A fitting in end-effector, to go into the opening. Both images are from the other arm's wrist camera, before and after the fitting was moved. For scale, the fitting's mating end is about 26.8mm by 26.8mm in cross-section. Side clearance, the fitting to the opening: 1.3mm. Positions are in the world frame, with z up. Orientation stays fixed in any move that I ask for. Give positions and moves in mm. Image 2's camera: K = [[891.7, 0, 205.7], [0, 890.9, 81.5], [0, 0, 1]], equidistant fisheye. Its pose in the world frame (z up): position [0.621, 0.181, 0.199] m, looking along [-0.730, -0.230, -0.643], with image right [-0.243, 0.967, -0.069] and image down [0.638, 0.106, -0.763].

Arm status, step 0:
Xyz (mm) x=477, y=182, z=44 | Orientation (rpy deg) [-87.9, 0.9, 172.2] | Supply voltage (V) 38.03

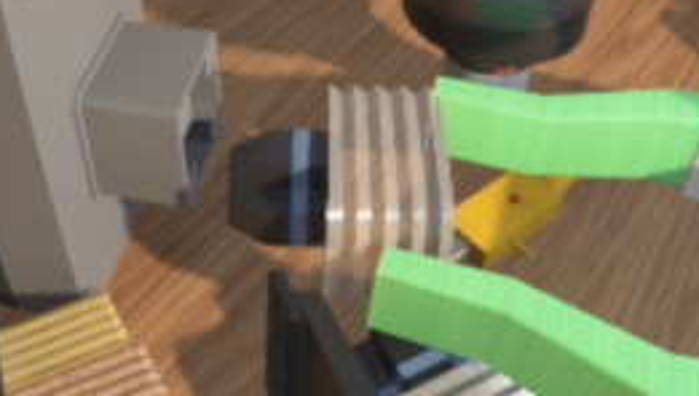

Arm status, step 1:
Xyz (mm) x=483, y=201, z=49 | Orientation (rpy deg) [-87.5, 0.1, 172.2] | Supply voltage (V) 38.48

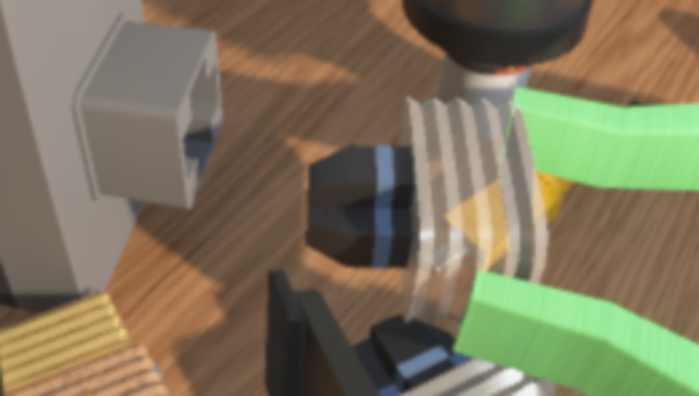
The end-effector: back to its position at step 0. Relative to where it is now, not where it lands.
x=-6, y=-19, z=-5
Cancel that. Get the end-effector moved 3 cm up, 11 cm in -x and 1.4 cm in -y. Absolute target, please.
x=373, y=187, z=79
